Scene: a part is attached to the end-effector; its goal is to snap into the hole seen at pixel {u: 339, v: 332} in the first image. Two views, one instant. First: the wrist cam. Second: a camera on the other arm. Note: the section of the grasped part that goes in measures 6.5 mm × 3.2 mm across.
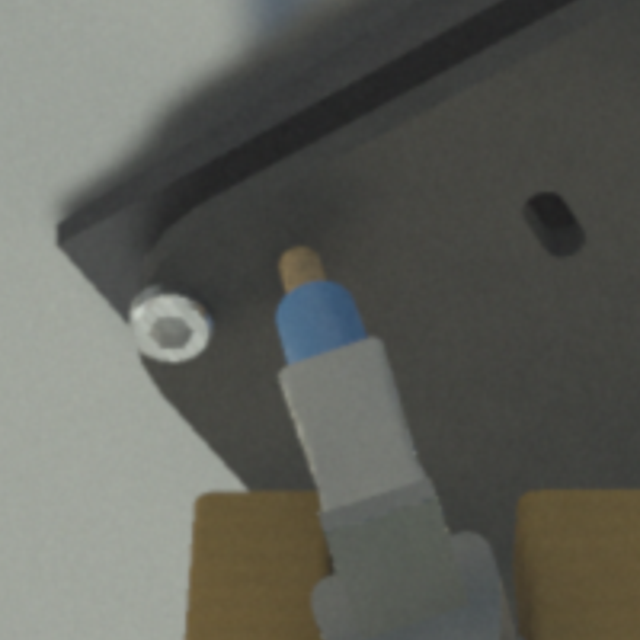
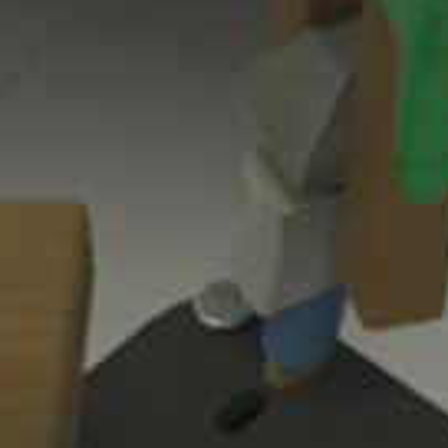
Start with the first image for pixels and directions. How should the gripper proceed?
Swing the part's tail end 9° to the left and 5° further from the camera, pivoting on its leading end. Twist it 17° anticlockwise, as seen from its tail end. Shift the part 2.6 mm to the right and 6.4 mm further from the camera. Then guide it straight in.
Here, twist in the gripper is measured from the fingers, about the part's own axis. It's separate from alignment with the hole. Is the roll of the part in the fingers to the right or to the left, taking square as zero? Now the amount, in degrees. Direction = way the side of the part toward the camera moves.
left, 15°
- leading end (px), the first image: [304, 280]
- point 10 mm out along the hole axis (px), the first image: [342, 415]
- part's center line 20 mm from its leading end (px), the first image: [354, 432]
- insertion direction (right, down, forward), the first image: [-0.02, -0.77, 0.64]
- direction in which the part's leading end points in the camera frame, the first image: [-0.18, -0.69, 0.70]
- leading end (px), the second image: [292, 369]
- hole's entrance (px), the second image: [241, 411]
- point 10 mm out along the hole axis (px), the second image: [238, 352]
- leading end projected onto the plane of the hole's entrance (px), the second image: [292, 377]
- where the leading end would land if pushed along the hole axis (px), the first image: [304, 269]
